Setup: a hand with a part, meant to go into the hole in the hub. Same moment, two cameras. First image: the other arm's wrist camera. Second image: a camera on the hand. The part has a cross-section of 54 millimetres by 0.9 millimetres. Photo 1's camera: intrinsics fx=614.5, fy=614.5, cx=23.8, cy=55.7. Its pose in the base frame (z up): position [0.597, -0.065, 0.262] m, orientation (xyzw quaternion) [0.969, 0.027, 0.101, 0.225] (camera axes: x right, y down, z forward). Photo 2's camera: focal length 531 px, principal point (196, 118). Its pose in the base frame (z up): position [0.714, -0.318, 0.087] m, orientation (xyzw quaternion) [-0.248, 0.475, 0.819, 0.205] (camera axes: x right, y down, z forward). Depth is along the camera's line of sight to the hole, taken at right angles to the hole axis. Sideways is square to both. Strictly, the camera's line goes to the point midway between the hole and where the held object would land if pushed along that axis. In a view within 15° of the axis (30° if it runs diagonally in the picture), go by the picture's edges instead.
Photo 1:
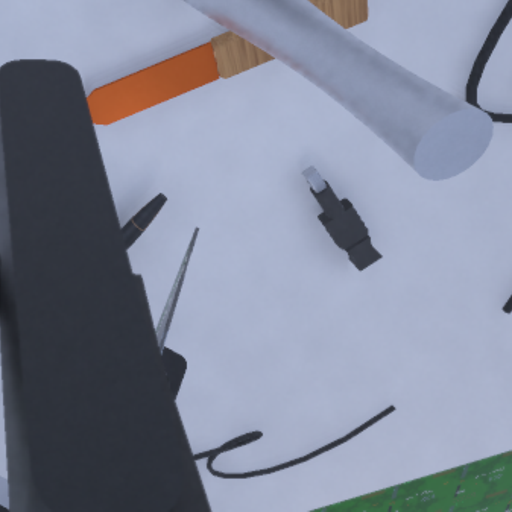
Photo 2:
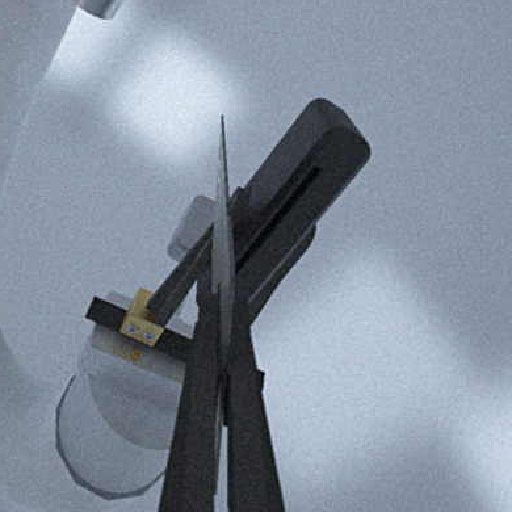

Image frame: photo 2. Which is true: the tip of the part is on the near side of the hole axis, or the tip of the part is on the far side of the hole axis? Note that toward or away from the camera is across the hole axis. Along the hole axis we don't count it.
Near side

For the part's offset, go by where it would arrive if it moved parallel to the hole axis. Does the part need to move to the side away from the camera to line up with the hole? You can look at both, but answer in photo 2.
Yes

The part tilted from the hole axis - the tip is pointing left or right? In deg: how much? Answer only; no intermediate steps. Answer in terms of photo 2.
Left, 1°

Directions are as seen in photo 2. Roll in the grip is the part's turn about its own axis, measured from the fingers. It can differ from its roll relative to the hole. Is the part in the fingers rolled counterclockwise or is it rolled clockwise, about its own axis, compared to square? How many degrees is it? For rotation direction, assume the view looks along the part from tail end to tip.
0°

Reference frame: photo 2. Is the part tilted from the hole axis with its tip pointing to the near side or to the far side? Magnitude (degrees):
Near side, 1°

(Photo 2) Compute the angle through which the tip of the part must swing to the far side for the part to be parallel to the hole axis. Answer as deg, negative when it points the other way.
1

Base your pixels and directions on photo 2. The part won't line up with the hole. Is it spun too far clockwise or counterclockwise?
It's spun 31° too far counterclockwise.

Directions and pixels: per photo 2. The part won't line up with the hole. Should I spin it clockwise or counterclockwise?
Spin it 31° clockwise.
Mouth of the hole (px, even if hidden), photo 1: (62, 328)
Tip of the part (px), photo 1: (170, 315)
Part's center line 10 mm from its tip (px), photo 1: (160, 340)
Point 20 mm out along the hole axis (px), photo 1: (52, 377)
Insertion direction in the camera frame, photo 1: [0.07, -0.81, -0.58]
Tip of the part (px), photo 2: (217, 189)
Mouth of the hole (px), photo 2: (270, 228)
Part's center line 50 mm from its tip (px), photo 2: (219, 278)
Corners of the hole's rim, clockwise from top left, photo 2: (315, 166), (321, 170), (228, 285), (222, 281)
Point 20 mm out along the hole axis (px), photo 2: (275, 260)
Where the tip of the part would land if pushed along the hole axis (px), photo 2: (217, 188)
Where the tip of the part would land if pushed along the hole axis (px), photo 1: (171, 312)

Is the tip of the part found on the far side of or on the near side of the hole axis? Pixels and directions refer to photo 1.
Far side
